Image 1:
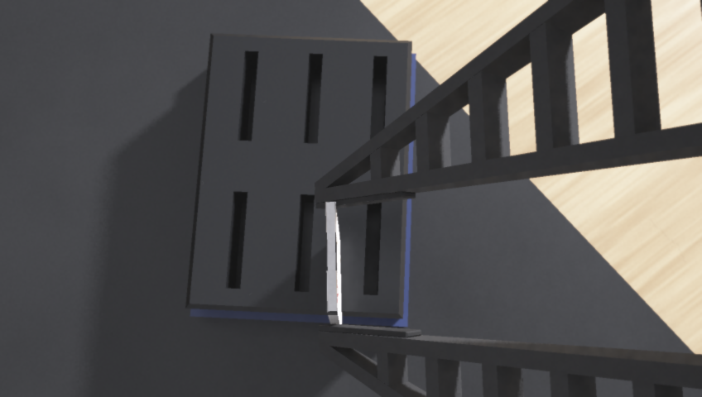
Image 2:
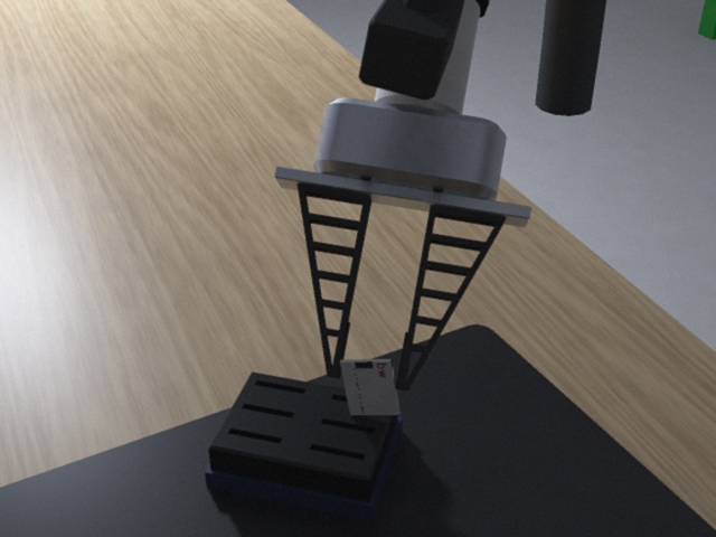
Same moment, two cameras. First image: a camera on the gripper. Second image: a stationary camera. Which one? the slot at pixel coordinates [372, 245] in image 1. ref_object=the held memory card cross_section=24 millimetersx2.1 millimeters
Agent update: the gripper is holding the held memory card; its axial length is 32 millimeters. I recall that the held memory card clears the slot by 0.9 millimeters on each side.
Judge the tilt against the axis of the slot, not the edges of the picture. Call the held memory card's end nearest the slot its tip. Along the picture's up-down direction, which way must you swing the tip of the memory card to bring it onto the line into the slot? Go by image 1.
Upward
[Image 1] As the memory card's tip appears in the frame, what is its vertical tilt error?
Tip tilted down
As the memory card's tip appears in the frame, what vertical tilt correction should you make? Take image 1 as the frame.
Tip tilted up
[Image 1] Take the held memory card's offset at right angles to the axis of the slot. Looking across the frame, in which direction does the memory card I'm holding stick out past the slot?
To the left.
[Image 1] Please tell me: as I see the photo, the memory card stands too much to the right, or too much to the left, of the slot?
Too much to the left
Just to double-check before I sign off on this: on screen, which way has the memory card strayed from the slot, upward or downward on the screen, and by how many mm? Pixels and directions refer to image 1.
Downward, 10.6 mm
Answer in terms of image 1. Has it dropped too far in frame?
Yes
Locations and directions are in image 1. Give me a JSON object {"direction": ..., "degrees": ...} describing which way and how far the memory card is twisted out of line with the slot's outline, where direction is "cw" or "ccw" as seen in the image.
{"direction": "ccw", "degrees": 4}
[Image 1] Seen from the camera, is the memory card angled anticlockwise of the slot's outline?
Yes
